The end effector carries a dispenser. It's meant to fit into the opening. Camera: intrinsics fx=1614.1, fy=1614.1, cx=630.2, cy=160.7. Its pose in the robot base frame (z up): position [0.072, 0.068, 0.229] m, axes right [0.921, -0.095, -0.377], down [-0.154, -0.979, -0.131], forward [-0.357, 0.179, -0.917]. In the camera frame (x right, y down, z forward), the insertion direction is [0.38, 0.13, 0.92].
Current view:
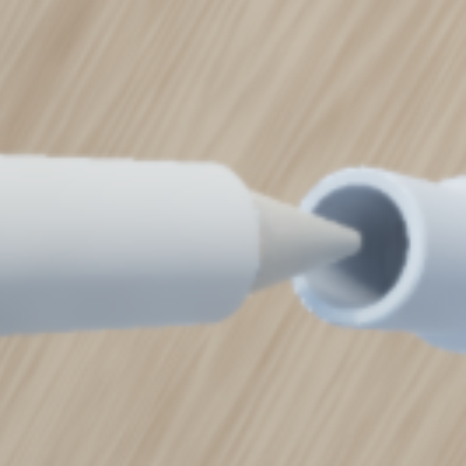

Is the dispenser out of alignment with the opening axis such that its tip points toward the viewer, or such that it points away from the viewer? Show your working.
If it were straight, the dispenser would be seen about 32° from end-on
It's seen about 47° from end-on
Its back end leans 47 - 32 = 15° away from the viewer, so its tip points toward the viewer
So: toward
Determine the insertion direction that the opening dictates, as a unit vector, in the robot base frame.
[0.00, 0.00, -1.00]
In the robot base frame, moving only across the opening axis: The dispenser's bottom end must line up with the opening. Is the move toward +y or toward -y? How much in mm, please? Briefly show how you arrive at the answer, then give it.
Move toward the bottom of the picture ≈ 0.5 mm, along [-0.27, -0.96, 0.00]
Move away from the viewer ≈ 0.2 mm, along [-0.96, 0.27, 0.00]
y: 0.5 × -0.96 + 0.2 × 0.27 = -0.4 mm
So: -y, 0.4 mm
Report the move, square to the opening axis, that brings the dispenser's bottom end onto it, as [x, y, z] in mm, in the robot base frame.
[-0.3, -0.4, 0.0]
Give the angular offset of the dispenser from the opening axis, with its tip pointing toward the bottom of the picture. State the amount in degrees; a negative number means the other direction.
-7
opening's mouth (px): (353, 246)
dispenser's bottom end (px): (353, 242)
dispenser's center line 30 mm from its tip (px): (98, 244)
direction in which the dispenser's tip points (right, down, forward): [0.61, 0.03, 0.79]
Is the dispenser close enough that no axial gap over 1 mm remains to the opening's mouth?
yes
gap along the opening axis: 0.5 mm
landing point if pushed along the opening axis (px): (355, 242)
